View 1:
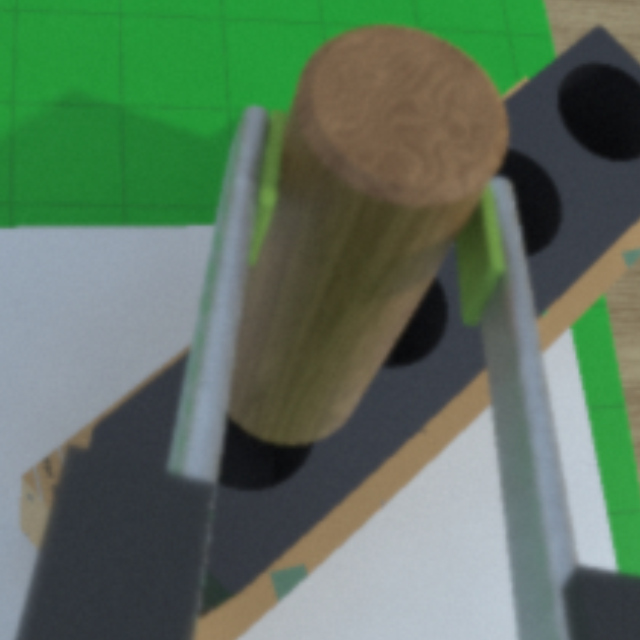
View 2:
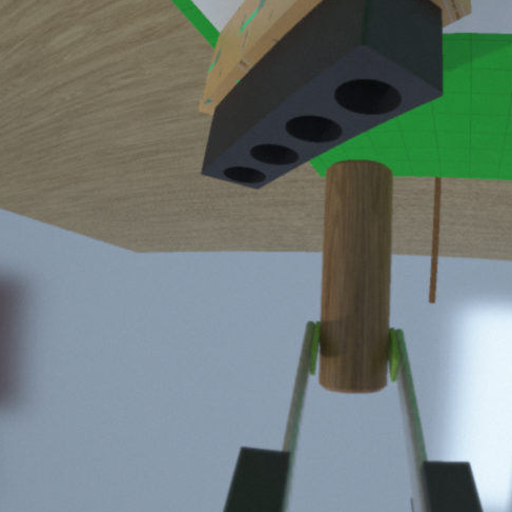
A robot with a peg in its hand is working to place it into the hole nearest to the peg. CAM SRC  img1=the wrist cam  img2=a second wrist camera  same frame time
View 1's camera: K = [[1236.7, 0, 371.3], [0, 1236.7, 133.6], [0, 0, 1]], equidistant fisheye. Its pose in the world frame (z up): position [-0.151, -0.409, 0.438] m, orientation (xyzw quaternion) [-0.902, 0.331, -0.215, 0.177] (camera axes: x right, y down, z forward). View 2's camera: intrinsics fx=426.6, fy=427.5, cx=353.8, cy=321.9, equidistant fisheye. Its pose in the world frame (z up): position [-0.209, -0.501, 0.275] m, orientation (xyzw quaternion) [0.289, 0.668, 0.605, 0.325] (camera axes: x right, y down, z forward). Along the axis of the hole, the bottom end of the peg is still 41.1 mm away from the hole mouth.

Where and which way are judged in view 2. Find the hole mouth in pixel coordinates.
x=367, y=97
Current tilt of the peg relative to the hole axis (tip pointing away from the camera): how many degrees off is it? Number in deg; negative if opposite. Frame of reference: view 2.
-5
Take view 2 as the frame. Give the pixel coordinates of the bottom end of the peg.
x=359, y=169
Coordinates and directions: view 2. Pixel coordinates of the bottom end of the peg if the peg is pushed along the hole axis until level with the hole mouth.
x=366, y=97
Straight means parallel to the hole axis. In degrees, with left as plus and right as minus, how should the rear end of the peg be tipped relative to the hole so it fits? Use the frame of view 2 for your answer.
+3°
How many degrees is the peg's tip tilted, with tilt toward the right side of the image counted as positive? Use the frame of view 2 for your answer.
-3°
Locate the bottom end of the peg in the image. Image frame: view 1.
x=285, y=377
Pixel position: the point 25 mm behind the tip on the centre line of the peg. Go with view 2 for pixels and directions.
x=358, y=220
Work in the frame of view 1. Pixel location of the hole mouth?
x=247, y=422
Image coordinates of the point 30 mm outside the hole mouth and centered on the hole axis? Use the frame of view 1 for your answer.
x=272, y=388
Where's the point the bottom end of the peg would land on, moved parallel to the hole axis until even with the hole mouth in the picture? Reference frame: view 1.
x=250, y=425
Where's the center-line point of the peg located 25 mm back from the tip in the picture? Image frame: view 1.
x=307, y=328
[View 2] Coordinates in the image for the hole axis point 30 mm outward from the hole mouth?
x=363, y=149
